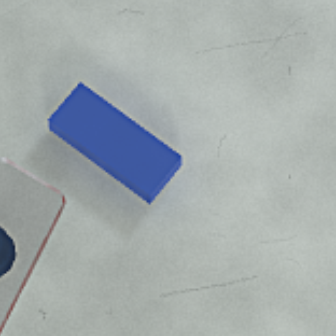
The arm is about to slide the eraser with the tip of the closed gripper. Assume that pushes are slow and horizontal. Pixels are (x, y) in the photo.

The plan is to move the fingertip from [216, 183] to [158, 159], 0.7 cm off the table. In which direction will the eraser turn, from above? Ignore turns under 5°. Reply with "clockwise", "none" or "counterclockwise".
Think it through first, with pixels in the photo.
In the photo, it goes mostly left.
The center of mass is at [114, 142].
The push's line passes through the center of mass.
Pushing left, through the center of mass, slides it with almost no turn.
Answer: none
